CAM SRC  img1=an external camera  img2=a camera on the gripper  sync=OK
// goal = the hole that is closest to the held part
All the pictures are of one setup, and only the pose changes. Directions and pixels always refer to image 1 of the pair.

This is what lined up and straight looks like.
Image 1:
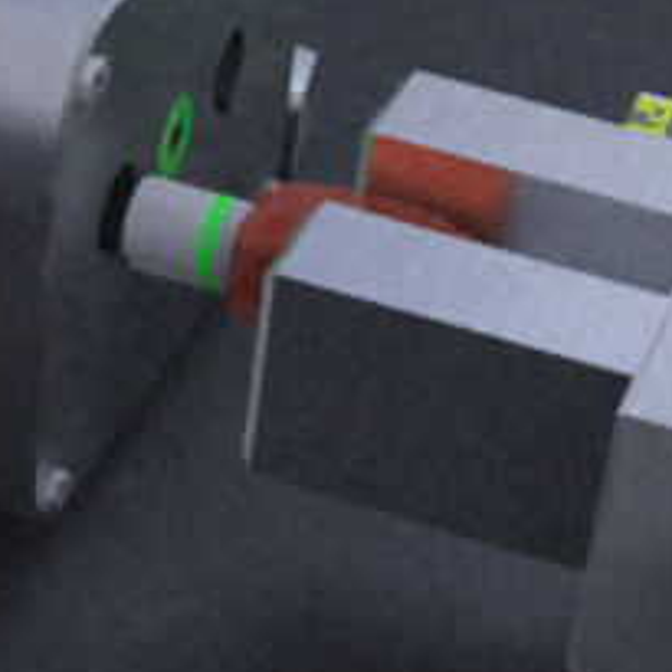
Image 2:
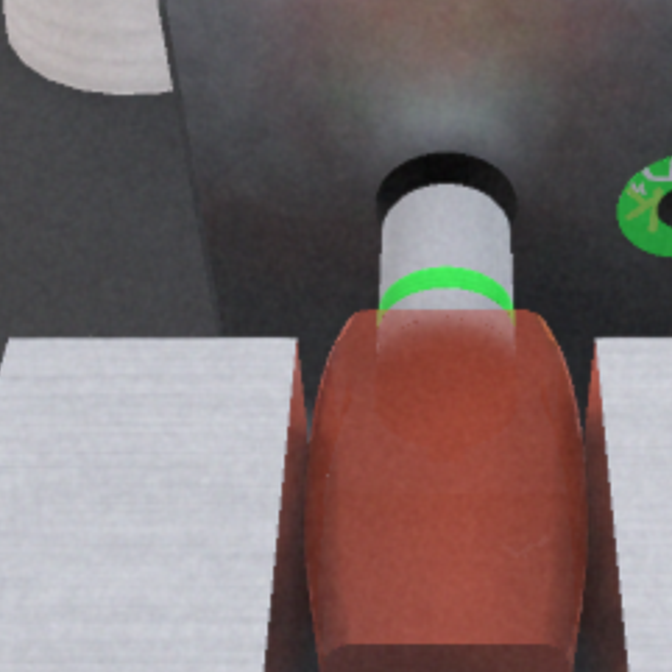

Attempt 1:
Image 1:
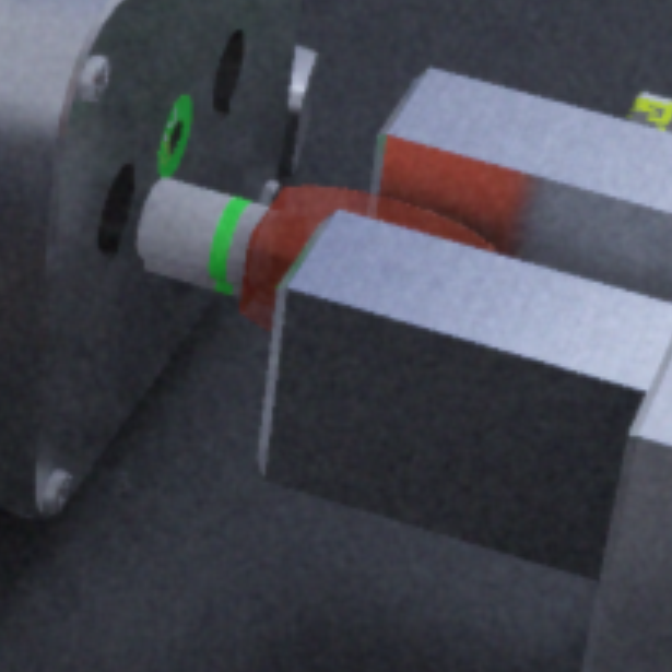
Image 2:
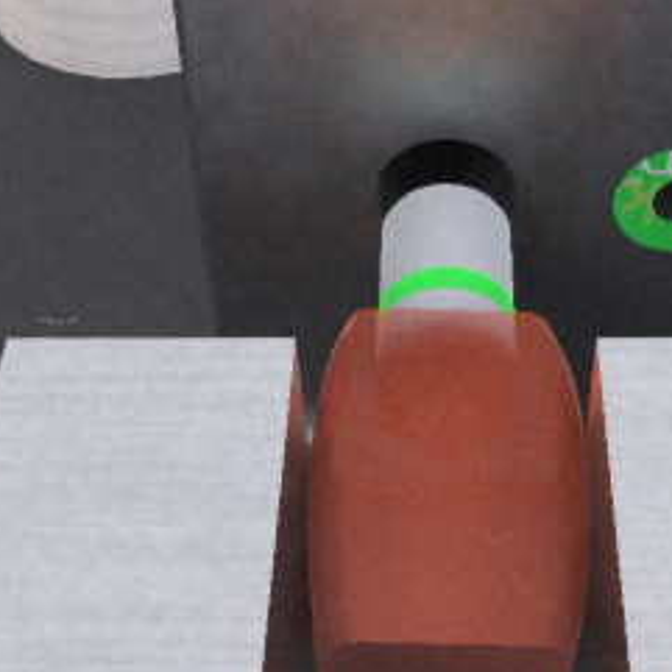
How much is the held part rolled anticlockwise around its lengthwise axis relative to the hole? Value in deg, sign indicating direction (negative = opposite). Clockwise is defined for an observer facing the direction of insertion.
0.0

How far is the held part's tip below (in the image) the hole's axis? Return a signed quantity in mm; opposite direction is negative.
0

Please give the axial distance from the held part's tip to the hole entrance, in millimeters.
4 mm

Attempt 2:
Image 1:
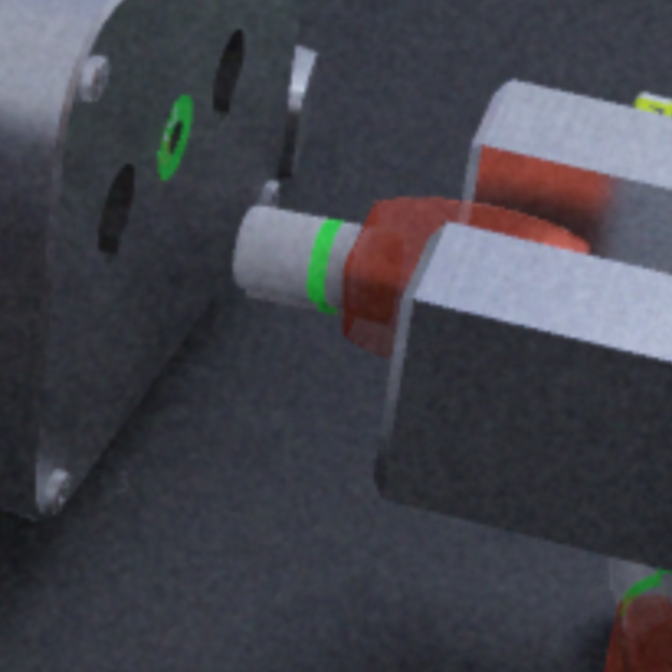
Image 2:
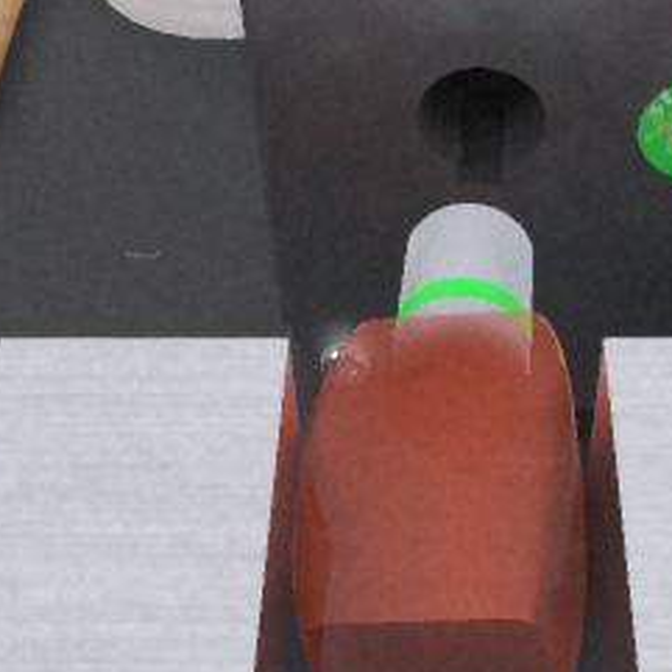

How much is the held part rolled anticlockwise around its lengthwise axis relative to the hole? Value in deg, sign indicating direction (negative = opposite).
8.7

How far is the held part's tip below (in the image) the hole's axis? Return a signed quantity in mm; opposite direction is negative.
0

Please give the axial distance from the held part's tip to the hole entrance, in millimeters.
14 mm
